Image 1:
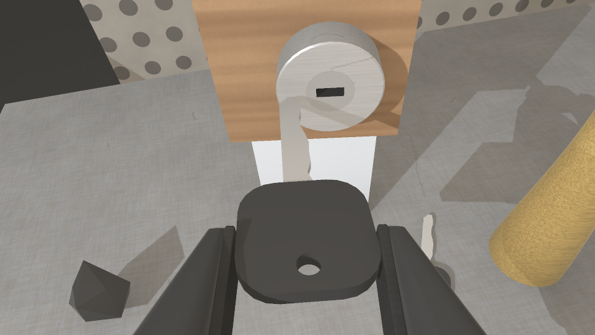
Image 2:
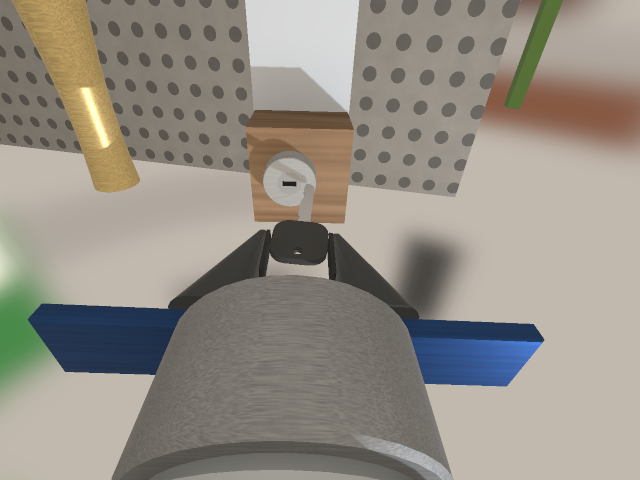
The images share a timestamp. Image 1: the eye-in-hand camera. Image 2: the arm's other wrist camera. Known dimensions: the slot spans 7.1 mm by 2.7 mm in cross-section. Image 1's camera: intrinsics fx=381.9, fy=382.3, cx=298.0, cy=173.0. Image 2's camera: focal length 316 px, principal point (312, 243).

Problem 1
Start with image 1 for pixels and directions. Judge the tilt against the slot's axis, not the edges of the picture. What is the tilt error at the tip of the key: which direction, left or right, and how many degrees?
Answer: Left, 4.3°
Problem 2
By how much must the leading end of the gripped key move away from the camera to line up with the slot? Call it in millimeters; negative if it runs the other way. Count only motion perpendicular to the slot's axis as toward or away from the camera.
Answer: -0.4
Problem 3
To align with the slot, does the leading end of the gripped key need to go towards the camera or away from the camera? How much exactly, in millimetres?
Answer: Towards, 0.4 mm
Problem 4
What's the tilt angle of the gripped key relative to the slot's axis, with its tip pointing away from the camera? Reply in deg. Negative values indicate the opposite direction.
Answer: 6.2
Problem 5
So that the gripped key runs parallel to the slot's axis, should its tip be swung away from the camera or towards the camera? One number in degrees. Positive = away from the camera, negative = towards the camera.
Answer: -6.2
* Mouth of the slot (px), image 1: (330, 92)
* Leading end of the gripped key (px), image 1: (291, 100)
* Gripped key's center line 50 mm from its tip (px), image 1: (309, 273)
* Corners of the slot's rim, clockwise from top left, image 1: (316, 88), (344, 87), (344, 95), (316, 97)
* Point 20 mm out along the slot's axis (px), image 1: (335, 148)
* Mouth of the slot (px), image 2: (289, 183)
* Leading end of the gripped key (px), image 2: (308, 185)
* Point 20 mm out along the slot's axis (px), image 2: (287, 202)
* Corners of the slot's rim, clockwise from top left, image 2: (282, 181), (296, 181), (296, 186), (282, 186)
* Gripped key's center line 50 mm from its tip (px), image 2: (297, 254)
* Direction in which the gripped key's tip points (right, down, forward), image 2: [0.08, -0.68, 0.73]
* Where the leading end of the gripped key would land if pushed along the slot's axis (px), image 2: (308, 183)
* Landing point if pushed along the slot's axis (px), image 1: (291, 95)
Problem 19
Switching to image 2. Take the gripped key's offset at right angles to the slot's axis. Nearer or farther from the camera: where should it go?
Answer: farther
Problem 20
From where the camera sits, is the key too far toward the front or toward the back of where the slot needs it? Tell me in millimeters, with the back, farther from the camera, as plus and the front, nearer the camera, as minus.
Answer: -0.9 mm
